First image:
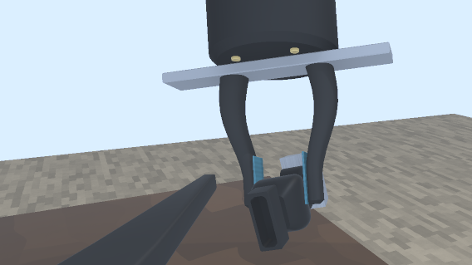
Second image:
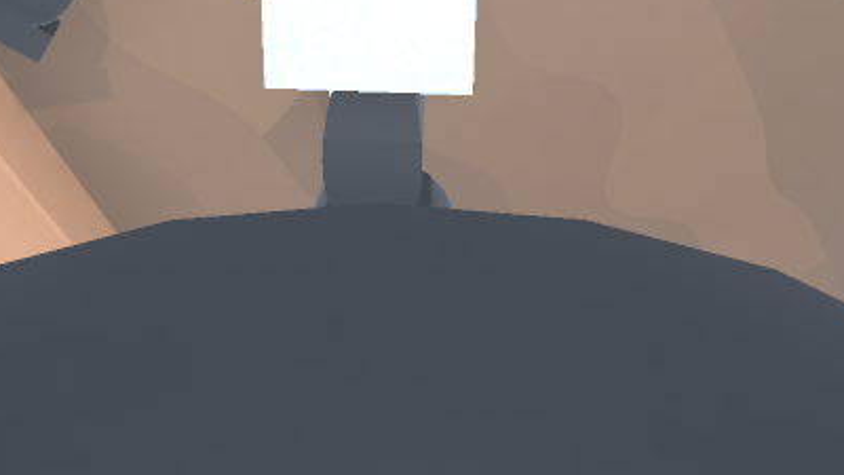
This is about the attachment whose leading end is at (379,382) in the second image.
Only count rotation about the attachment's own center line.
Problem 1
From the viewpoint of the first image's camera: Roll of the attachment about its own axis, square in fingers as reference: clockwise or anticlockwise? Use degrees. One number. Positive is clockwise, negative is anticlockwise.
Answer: -4
